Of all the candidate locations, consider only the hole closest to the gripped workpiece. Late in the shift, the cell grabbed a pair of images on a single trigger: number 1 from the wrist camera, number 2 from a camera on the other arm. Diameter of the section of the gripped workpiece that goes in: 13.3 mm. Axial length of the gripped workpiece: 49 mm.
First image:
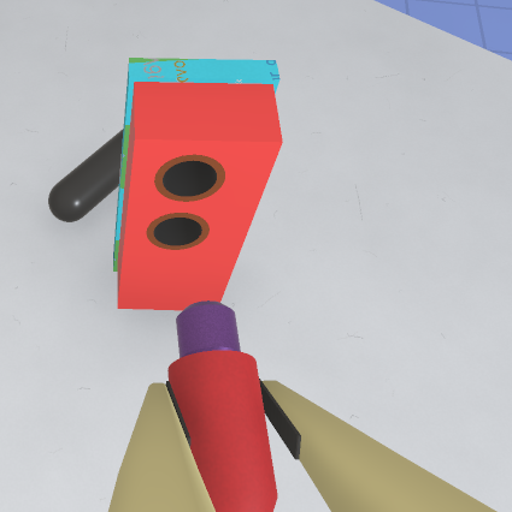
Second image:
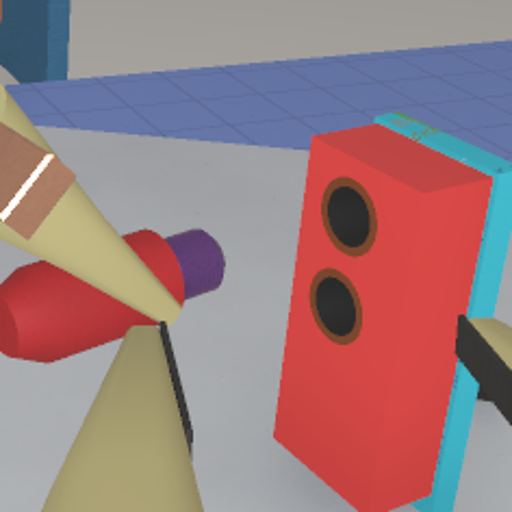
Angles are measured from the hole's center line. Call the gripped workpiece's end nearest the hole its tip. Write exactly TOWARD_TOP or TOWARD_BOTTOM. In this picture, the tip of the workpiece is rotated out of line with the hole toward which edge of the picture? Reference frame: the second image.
TOWARD_TOP
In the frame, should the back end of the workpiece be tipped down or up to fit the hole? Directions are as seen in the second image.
up
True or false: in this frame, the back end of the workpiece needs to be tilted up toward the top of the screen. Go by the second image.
True
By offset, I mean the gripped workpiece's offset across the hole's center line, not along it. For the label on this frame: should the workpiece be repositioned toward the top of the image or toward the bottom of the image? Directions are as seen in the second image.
Top
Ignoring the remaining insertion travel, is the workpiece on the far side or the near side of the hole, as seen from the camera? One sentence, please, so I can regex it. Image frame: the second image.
It is on the near side.
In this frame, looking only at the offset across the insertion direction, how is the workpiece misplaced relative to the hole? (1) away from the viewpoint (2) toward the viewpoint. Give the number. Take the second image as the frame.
2
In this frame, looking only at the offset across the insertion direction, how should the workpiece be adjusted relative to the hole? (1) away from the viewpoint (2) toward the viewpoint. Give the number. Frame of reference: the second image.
1
